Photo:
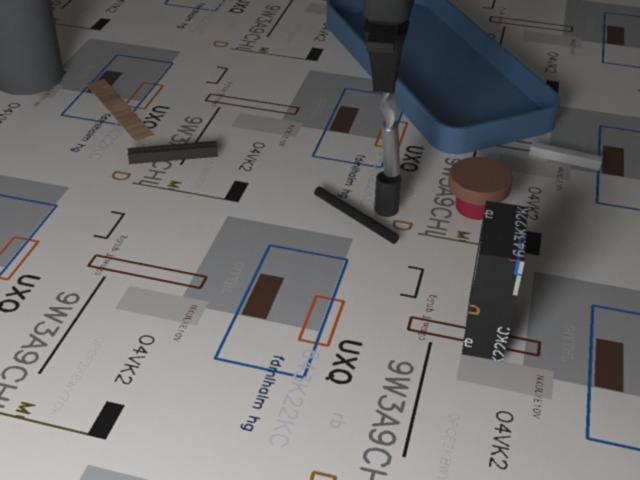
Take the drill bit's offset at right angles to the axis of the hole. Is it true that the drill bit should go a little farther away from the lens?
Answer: No
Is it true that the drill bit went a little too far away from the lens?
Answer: Yes
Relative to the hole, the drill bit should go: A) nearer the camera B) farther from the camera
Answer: A
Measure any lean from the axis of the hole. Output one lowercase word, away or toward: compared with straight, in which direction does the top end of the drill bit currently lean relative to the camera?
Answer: toward
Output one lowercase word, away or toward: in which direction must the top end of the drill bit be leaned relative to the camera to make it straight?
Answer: away
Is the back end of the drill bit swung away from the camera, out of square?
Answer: No
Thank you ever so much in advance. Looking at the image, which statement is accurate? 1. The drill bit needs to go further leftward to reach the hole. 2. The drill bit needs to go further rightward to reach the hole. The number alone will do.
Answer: 1
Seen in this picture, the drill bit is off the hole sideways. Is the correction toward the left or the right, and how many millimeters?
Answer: Toward the left, 2 mm
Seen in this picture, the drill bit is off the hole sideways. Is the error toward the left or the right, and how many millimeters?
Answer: Toward the right, 2 mm
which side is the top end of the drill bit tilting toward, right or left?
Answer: left
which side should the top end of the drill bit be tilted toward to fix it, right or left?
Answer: right
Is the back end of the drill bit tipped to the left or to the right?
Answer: left
